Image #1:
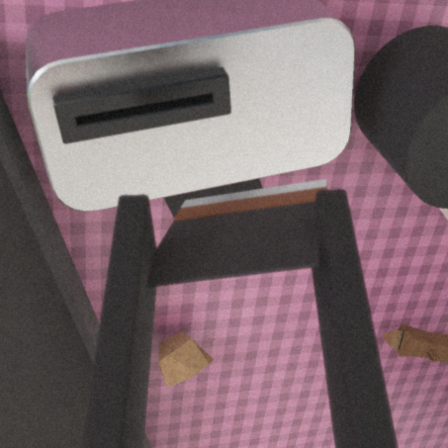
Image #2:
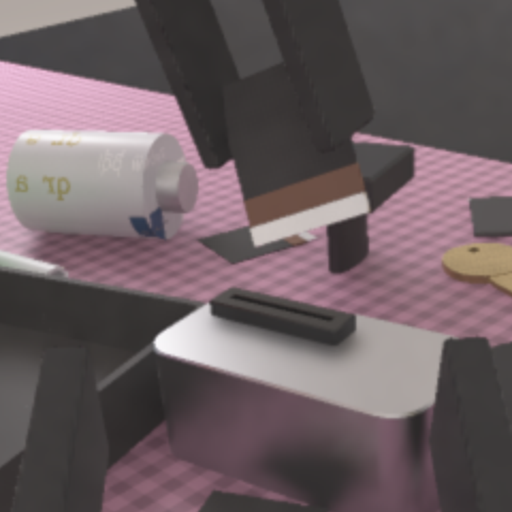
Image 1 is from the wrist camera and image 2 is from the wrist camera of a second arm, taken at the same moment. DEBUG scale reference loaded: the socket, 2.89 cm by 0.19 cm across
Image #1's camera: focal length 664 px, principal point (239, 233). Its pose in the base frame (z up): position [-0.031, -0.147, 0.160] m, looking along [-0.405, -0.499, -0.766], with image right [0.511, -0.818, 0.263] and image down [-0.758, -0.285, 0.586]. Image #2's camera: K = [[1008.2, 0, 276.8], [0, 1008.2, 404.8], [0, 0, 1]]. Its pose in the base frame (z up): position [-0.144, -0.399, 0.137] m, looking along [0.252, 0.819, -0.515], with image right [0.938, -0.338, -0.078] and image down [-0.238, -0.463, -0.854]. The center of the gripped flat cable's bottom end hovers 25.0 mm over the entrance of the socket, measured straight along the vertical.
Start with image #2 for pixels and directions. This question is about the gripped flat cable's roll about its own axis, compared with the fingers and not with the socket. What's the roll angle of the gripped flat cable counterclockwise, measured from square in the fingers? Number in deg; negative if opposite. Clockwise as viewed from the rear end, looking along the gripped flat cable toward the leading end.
+11
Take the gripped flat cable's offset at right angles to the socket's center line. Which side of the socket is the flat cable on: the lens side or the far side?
the lens side
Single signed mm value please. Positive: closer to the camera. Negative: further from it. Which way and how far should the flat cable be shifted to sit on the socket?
-16
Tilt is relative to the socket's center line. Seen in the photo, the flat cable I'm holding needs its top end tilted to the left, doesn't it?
No
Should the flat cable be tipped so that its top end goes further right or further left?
right
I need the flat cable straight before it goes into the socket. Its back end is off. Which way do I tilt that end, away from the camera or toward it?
Toward the camera.
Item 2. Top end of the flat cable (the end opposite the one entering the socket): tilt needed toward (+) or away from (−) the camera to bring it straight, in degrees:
25°
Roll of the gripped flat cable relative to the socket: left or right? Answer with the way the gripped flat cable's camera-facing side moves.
right
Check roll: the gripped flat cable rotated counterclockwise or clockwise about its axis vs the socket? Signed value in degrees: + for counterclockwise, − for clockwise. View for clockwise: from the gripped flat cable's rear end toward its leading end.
+8
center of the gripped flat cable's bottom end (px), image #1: (255, 192)
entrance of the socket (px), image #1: (146, 109)
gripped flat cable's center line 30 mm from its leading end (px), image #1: (228, 263)
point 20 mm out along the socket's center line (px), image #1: (163, 157)
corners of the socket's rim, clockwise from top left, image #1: (76, 117), (213, 93), (213, 102), (78, 126)
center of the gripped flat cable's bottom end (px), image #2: (310, 229)
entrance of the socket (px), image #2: (280, 306)
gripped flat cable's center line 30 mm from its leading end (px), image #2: (274, 88)
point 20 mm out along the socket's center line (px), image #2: (273, 227)
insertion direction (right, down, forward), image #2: [0.08, 0.85, 0.51]
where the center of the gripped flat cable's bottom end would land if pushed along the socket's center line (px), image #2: (317, 335)
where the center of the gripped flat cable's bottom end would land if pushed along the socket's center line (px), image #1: (223, 131)
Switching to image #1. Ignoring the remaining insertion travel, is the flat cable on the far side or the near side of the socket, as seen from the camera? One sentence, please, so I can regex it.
It is on the far side.
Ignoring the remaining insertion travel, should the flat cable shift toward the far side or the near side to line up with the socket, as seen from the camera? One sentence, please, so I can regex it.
It should shift toward the near side.
